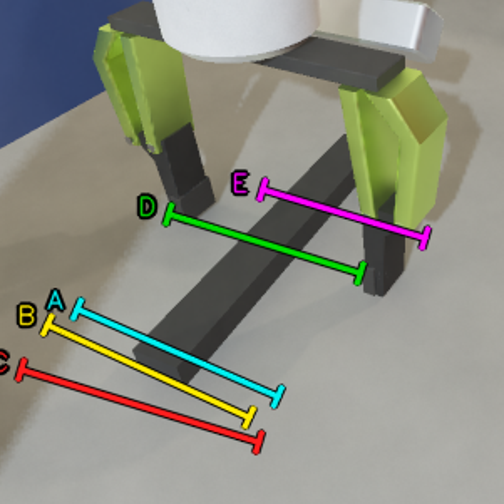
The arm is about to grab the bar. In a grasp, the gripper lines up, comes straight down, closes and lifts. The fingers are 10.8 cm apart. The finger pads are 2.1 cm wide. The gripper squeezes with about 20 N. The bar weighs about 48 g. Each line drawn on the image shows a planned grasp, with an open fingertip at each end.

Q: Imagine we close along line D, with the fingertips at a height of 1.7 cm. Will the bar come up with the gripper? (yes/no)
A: no
